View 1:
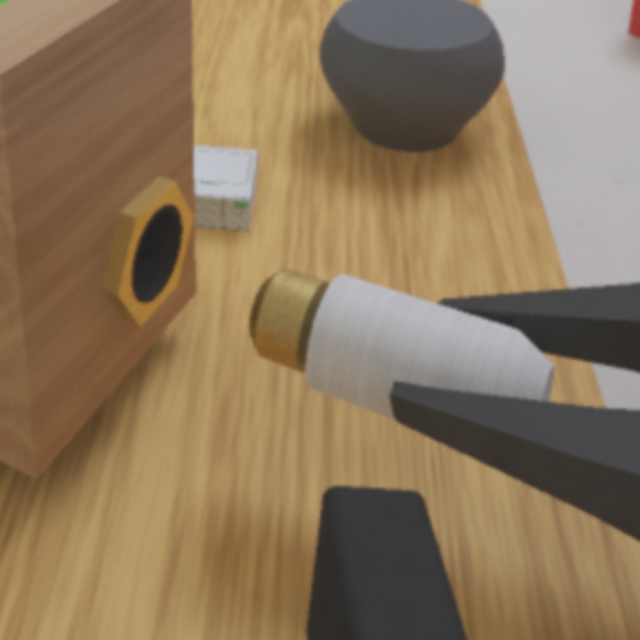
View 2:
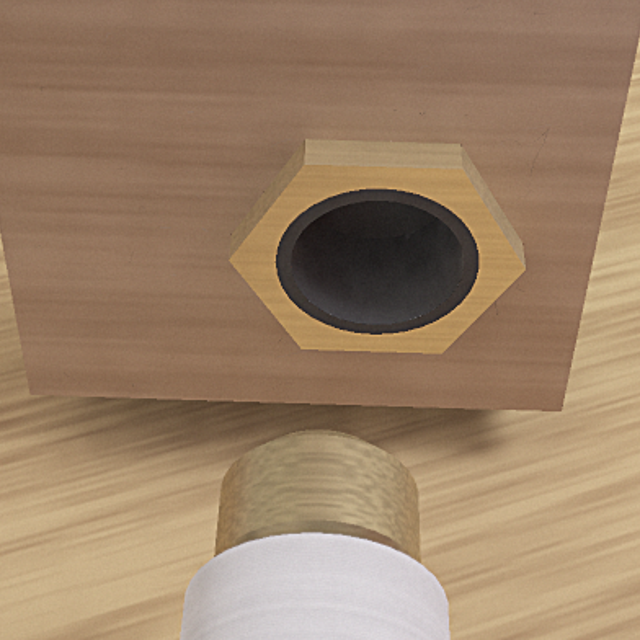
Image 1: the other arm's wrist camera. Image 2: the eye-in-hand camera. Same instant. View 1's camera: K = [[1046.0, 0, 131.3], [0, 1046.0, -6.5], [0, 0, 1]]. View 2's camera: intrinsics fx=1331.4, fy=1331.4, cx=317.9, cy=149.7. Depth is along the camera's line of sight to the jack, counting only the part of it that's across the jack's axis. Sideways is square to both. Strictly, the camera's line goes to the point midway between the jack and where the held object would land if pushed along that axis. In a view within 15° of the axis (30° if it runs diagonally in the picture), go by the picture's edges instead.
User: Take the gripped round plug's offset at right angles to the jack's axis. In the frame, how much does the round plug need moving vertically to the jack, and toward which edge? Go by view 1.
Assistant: 3.6 mm, toward the top edge
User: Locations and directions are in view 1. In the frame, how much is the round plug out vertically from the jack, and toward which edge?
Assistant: 3.6 mm, toward the bottom edge
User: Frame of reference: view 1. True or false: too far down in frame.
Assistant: True
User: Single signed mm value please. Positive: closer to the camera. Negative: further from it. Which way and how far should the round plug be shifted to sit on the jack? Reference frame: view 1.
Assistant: -4.2
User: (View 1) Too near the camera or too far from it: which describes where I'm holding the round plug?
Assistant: Too near the camera.
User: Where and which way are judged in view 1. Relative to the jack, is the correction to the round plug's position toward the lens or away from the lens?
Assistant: Away from the lens
